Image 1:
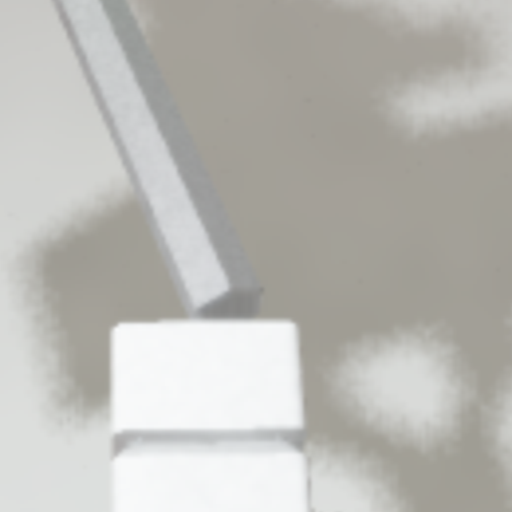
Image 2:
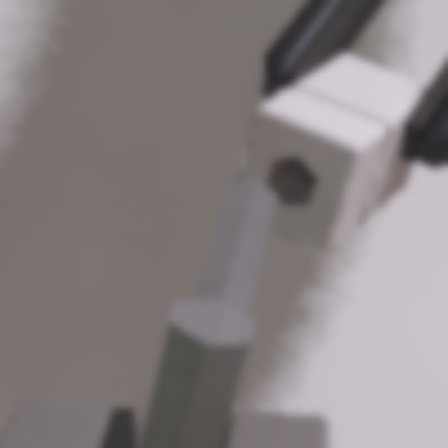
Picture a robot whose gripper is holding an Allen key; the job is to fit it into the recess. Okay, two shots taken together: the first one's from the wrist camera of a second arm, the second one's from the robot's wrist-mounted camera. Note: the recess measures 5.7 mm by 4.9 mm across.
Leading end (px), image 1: x=230, y=314
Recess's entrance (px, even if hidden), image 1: x=202, y=367
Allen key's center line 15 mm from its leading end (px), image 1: x=154, y=145
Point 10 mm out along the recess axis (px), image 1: x=197, y=237
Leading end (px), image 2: x=250, y=200
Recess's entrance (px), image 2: x=291, y=181
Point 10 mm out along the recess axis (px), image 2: x=249, y=213
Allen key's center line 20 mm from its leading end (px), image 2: x=223, y=296
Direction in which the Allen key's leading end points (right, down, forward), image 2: [0.02, -0.31, 0.95]
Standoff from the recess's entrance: 5 mm
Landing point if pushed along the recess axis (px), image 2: x=270, y=185
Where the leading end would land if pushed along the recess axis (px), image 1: x=233, y=377
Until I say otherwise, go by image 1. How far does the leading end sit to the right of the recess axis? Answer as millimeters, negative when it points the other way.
2
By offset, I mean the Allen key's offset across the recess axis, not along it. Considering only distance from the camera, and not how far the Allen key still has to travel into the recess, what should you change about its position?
Move it closer to the camera
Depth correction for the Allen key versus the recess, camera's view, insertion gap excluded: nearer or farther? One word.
nearer
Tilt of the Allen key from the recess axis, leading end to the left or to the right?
Right
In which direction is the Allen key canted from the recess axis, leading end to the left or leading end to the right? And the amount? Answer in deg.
18.4° right
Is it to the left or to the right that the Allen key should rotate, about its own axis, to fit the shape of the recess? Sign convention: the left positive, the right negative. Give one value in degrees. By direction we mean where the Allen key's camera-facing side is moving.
0.5
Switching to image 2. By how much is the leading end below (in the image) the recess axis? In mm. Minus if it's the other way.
1
